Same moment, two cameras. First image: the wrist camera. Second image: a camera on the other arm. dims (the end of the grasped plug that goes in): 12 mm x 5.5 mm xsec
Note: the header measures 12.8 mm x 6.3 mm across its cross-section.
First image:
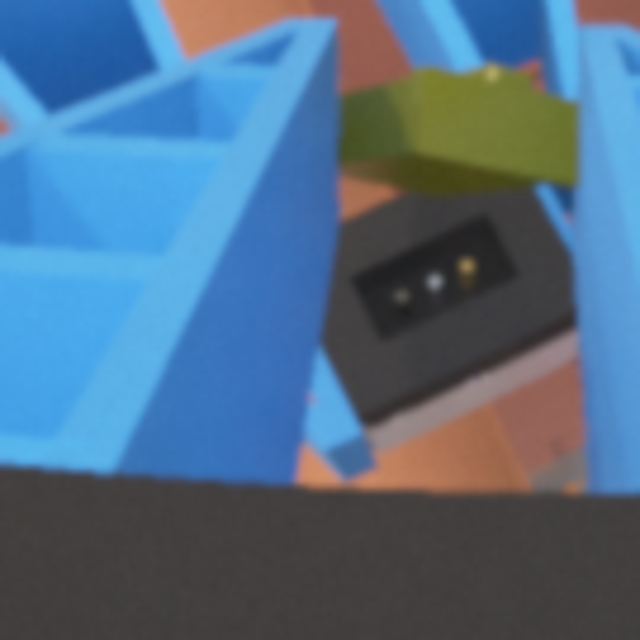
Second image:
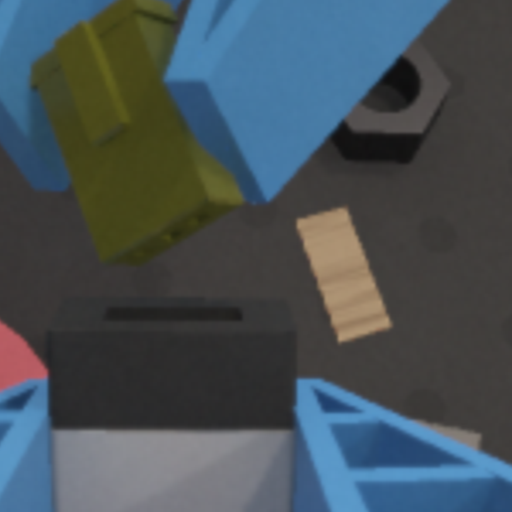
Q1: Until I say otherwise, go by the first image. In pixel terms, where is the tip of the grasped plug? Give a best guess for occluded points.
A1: (376, 150)

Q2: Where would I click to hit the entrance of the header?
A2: (434, 276)

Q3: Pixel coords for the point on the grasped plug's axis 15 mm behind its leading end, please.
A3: (471, 134)

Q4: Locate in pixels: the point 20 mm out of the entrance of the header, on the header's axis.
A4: (426, 209)

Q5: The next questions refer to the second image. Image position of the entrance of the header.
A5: (173, 313)

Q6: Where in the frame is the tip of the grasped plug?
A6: (173, 235)

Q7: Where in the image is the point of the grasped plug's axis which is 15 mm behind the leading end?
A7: (114, 84)

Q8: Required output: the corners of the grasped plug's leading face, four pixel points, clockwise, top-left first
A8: (102, 265), (209, 199), (245, 204), (140, 267)

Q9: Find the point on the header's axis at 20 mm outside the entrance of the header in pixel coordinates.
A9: (173, 97)

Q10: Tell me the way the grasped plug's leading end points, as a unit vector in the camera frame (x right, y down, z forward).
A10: [0.37, 0.88, -0.30]

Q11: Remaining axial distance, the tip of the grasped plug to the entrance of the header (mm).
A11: 9 mm

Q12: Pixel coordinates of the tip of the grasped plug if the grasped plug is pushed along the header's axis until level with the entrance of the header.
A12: (173, 335)

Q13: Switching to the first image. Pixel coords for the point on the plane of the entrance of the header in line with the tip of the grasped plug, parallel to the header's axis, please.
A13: (382, 182)

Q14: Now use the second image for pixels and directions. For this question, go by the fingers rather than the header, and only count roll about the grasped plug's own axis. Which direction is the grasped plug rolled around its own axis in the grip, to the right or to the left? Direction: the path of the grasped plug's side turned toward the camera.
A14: Left

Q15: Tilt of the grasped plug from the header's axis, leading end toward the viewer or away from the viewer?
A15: Toward

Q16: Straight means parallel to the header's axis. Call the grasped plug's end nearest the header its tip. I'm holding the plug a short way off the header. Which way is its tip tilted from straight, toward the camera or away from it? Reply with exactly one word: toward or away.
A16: toward

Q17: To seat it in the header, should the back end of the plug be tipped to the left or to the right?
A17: right

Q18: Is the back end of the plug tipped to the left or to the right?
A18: left

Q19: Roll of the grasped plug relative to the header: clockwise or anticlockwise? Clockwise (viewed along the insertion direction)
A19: Clockwise

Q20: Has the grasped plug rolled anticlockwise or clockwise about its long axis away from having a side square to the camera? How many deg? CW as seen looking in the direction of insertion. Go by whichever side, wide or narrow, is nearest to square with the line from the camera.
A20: 31° clockwise

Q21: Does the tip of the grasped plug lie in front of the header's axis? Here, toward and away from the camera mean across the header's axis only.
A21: Yes

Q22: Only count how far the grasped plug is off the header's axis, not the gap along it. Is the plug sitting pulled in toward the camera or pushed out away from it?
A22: Pulled in toward the camera, 9 mm.

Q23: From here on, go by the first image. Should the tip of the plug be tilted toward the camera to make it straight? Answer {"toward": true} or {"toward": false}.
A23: {"toward": true}

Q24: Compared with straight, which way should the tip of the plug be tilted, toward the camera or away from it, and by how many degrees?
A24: Toward the camera, 18°
